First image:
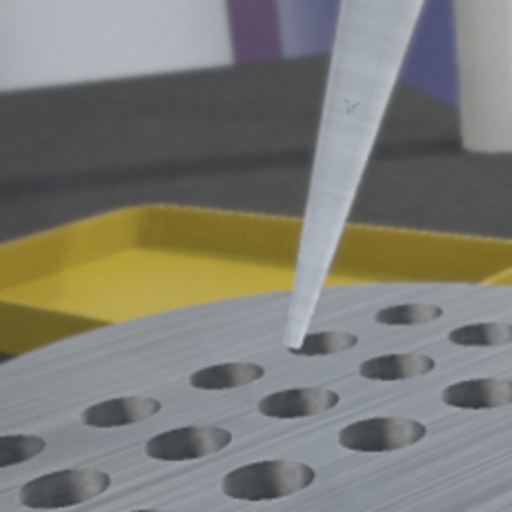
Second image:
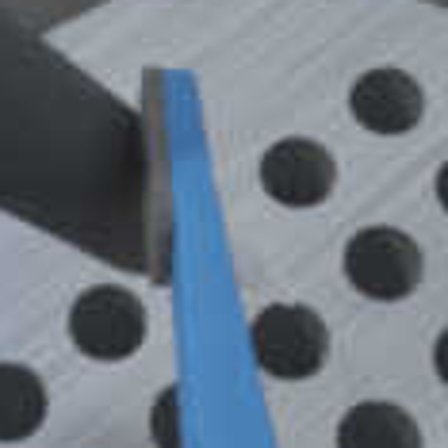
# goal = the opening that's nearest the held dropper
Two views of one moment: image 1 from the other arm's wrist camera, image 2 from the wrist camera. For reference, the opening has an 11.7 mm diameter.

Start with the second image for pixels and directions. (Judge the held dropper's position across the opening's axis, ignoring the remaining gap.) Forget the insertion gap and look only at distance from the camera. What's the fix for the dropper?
Move it toward the camera.
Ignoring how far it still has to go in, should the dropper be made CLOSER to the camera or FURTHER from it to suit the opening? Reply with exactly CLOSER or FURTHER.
CLOSER
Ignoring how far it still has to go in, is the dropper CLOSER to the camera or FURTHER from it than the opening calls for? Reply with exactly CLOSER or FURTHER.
FURTHER
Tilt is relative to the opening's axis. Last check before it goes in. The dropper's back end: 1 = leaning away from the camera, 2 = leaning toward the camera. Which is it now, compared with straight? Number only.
2
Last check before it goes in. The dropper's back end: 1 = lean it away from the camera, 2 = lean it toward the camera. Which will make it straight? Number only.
1
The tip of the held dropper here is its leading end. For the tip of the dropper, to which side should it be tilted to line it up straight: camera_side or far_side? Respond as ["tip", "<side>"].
["tip", "camera_side"]
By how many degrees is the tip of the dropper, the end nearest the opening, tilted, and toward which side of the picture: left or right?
17° to the right
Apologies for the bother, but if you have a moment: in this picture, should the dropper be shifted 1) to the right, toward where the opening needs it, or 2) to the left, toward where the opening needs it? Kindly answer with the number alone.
1
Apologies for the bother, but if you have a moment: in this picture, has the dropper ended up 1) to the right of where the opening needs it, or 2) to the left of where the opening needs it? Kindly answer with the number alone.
2
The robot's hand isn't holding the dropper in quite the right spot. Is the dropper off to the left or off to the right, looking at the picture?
It's off to the left.
